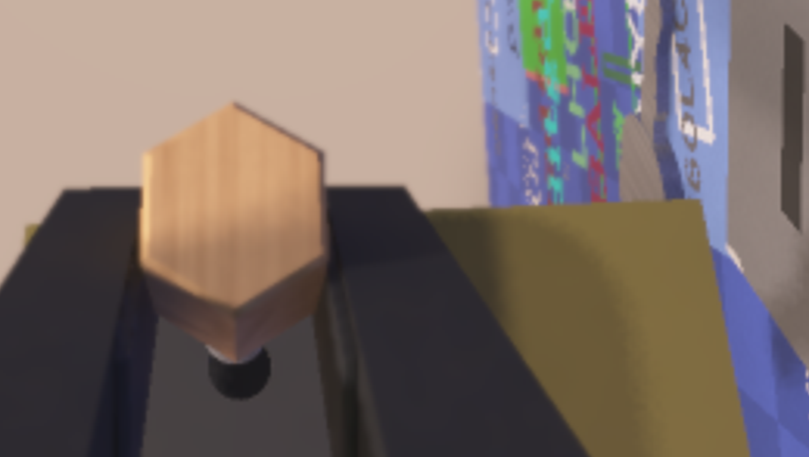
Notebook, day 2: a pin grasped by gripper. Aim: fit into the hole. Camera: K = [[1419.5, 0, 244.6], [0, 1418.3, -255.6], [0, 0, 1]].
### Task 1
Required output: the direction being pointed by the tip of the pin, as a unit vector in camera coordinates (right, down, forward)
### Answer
[0.00, 0.52, 0.85]
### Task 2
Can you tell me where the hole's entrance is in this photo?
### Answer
[239, 365]
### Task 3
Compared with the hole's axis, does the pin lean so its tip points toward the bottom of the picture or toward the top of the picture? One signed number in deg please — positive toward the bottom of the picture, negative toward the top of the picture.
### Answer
+1
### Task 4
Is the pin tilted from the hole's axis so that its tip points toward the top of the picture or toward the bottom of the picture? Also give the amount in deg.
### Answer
1° down
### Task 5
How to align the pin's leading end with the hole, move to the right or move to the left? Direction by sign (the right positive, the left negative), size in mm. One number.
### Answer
-0.4
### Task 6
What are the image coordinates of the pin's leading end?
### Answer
[235, 329]
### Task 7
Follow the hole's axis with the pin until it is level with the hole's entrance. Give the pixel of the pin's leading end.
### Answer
[242, 371]
